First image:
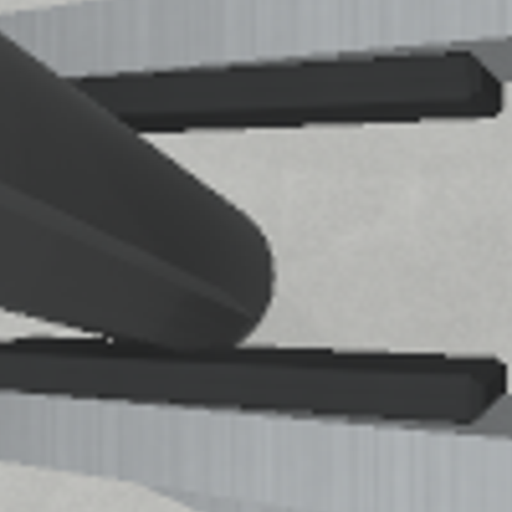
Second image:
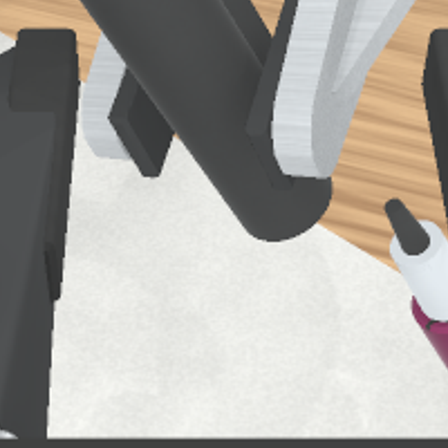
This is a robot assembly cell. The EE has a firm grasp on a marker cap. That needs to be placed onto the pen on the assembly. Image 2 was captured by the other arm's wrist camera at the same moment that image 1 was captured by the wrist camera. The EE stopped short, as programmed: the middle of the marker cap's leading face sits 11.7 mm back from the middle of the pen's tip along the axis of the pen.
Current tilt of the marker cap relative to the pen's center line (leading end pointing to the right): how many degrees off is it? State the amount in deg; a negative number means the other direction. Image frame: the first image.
3

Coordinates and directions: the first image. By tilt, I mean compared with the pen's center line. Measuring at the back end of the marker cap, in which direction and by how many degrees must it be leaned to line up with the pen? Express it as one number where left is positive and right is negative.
-3°

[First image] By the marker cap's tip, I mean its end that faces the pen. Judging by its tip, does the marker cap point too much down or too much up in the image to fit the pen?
up

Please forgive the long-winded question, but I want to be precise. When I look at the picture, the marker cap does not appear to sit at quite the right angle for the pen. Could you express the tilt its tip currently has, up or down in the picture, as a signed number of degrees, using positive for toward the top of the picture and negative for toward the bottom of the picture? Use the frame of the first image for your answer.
+3°

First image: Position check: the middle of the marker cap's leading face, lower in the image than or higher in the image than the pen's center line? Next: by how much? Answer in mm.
higher, 7.4 mm

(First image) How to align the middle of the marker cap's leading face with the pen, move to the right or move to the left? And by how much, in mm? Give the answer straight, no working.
right, 6.9 mm
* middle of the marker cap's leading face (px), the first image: (194, 277)
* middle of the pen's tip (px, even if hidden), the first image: (325, 395)
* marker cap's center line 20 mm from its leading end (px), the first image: (97, 230)
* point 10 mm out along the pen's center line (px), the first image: (306, 379)
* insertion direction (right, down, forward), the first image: [0.41, 0.24, 0.88]
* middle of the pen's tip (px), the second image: (392, 205)
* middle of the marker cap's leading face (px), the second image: (286, 199)
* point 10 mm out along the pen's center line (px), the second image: (360, 152)
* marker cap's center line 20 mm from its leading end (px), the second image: (212, 89)
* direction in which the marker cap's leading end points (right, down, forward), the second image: [0.43, 0.67, 0.60]
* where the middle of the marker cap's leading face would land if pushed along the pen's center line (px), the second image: (327, 260)
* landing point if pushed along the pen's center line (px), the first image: (227, 305)
